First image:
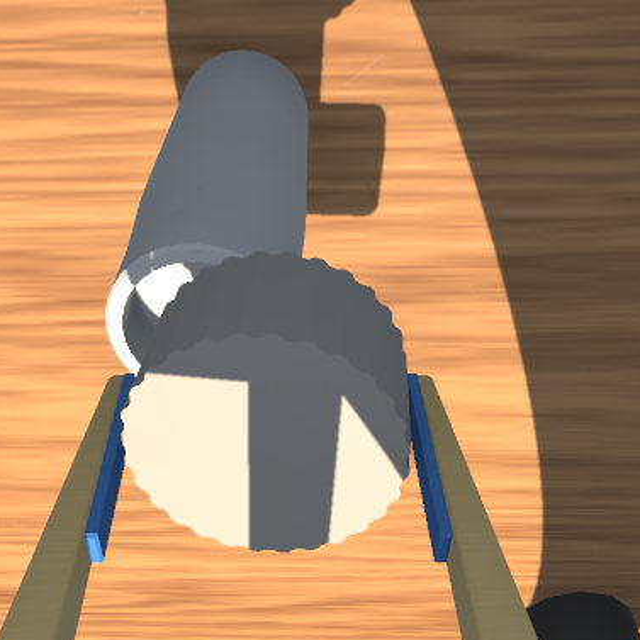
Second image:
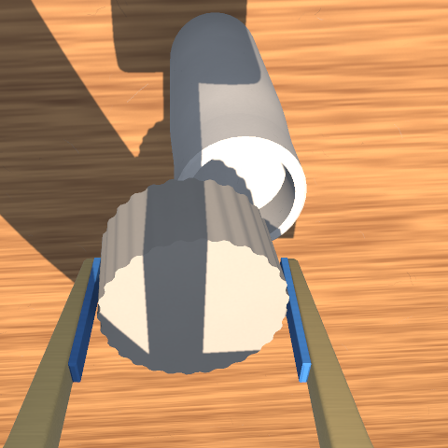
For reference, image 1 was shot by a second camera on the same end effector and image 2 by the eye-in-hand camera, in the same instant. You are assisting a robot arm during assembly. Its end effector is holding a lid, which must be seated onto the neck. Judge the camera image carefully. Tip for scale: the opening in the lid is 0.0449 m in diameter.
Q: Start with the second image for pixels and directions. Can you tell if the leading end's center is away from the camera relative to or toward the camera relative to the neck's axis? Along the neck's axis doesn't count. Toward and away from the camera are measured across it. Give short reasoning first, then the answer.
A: The second image: leading end at (186, 251), neck at (240, 199)
The first image: leading end at (278, 365), neck at (200, 331)
Let g be the gap along the axis, d the offset away from the second image's camera, and s the offset to the right in the second image
s ≈ -18.9 mm
In the second image it looks 11.7 mm out along the axis: 0.54 g + 0.83 d + 0.09 s = 11.7
In the first image it looks 3.2 mm out along the axis: 0.58 g - 0.77 d + 0.28 s = 3.2
Solving: g = 19.4 mm, d = 3.6 mm
So: Away

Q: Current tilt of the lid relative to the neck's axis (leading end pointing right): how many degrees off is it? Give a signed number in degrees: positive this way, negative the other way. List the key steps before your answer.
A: Leading end at (186, 251)
20 mm back along its center line: (192, 296)
If it were straight, that would be at (187, 295)
The difference has a component of 4.3 px right
At about 3.64 px/mm, that's 4.3 / 3.64 = 1.2 mm
Its back end leans asin(1.2 / 20) = 3° that way, so its leading end points left
So: -3
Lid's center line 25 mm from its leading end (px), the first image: (264, 448)
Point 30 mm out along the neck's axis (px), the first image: (182, 418)
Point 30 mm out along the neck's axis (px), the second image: (252, 257)
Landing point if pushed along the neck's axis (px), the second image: (184, 215)
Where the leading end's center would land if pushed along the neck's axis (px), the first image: (282, 312)

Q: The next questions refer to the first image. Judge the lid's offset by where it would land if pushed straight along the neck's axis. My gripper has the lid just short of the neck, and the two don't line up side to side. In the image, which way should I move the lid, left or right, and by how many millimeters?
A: Left, 17.4 mm

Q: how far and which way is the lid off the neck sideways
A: 17.4 mm right
